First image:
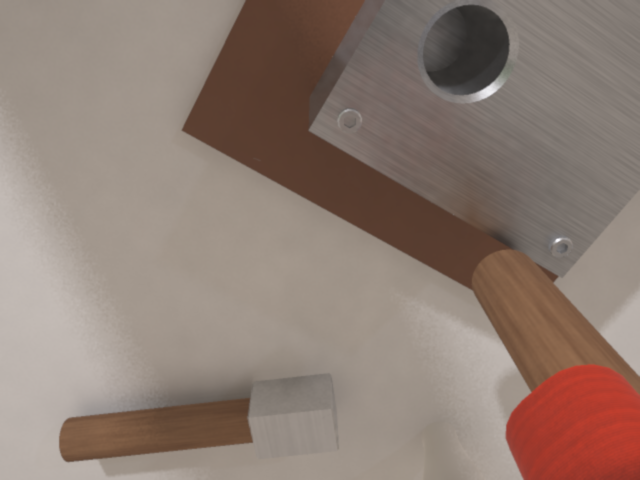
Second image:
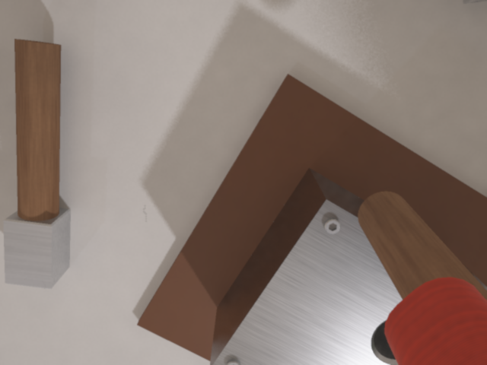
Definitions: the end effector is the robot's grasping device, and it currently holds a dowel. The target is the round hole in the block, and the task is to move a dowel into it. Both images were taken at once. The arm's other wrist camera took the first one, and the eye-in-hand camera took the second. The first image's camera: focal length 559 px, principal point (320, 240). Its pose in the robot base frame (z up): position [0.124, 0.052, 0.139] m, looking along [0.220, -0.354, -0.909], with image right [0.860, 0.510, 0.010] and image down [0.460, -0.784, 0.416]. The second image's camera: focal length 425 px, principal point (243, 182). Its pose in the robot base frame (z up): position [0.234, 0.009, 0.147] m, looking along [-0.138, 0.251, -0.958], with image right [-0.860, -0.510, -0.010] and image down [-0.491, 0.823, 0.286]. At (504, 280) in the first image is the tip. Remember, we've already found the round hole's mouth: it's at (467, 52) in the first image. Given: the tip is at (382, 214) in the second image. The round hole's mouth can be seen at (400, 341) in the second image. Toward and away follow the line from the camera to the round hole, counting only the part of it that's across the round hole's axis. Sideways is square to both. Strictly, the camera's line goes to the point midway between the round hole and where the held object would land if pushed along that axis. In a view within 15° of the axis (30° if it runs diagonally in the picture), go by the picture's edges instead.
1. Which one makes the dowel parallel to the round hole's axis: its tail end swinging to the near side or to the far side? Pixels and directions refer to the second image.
Near side
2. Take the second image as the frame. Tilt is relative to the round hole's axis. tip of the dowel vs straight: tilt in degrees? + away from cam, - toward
-3.6°
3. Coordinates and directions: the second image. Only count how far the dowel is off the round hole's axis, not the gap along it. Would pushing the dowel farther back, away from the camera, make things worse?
No
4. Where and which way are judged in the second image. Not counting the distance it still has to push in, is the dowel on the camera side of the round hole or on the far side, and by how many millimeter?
On the camera side, 41 mm.
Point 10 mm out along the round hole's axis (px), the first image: (483, 59)
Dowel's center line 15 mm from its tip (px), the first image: (531, 316)
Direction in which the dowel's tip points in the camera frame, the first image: [0.00, -0.35, 0.94]
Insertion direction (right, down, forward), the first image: [-0.01, -0.42, 0.91]
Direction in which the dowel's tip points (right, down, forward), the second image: [0.00, -0.35, 0.94]
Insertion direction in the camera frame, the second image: [0.01, -0.29, 0.96]
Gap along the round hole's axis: 5 mm
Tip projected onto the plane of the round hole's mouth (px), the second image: (377, 207)
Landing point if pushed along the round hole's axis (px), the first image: (497, 268)
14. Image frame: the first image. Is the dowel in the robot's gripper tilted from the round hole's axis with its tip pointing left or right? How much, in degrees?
0.6° right
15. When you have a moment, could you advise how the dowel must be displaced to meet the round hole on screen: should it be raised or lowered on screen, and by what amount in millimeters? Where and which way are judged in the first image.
Raised, 43 mm
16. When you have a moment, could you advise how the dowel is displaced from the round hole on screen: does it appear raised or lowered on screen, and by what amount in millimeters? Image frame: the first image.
Lowered, 43 mm
